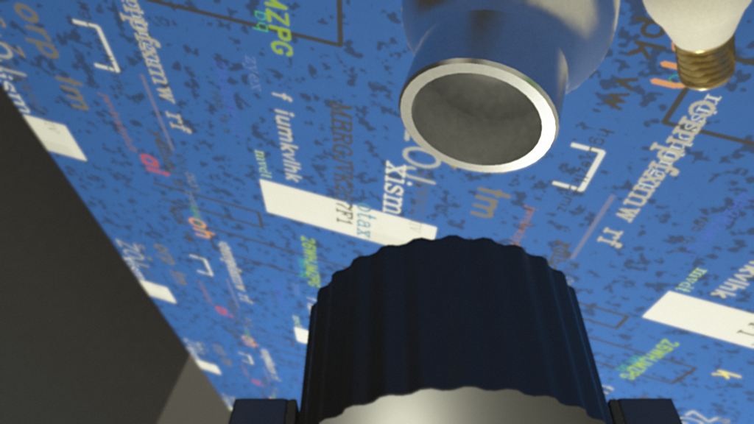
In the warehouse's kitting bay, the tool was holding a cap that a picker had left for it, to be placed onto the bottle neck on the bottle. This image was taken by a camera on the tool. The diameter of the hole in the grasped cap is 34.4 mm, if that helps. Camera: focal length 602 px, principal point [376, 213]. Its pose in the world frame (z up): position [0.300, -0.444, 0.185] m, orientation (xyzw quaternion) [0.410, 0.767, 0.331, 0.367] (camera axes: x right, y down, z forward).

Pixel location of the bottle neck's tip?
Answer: [475, 123]

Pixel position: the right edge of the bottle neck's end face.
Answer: [551, 142]

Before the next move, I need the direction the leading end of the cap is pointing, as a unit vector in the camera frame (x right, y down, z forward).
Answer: [0.01, -0.70, 0.71]

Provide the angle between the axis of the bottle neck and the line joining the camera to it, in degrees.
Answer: 48°

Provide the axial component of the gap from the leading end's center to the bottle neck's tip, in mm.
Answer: 50.4 mm

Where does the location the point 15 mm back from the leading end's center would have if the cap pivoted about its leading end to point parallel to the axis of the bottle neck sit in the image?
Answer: [416, 423]

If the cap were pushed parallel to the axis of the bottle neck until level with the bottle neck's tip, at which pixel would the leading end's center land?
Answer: [503, 91]

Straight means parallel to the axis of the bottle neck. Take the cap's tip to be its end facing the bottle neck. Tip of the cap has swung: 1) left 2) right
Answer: 1

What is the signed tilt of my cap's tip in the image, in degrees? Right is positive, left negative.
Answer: -16°

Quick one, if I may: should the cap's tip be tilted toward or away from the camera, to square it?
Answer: Toward

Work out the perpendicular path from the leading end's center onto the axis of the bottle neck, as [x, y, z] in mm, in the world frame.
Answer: [11.4, 0.7, 0.0]

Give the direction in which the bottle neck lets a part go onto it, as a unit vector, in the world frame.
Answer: [0.00, 0.00, -1.00]

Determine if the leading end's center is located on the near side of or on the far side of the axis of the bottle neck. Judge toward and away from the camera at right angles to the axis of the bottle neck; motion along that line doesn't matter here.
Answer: Near side

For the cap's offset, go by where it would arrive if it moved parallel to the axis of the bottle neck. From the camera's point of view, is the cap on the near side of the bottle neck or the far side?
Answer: The near side.
